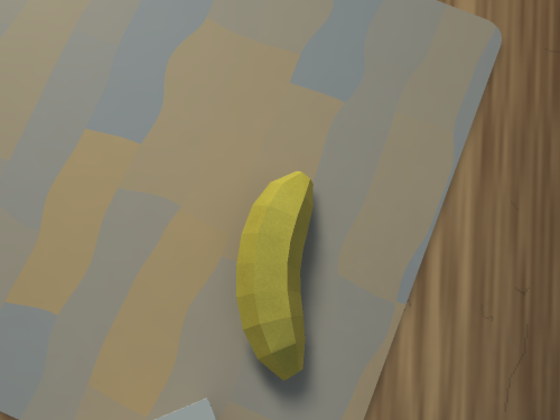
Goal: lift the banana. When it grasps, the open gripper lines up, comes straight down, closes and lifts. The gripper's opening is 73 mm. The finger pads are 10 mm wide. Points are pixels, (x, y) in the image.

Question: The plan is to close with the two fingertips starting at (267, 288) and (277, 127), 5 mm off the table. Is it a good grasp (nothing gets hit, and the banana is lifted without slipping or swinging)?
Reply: No.
